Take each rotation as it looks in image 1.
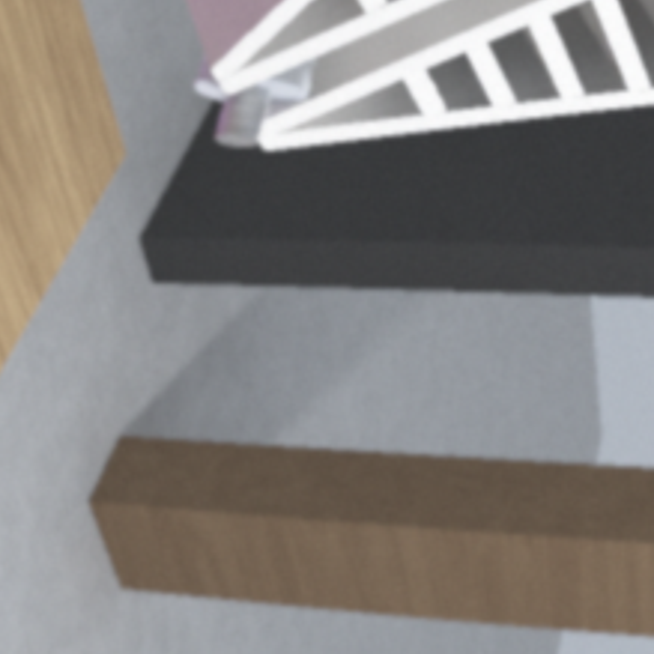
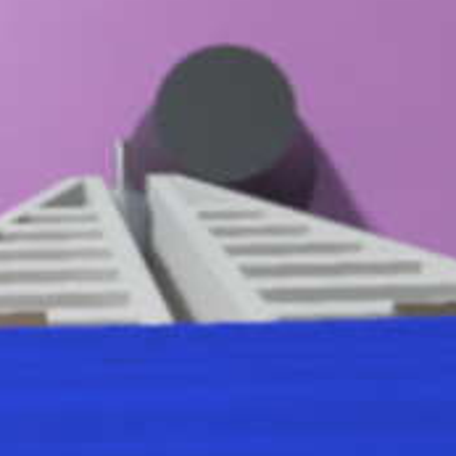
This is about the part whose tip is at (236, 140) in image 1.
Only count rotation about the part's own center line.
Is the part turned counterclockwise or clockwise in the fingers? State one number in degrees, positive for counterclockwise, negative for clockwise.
-15.3
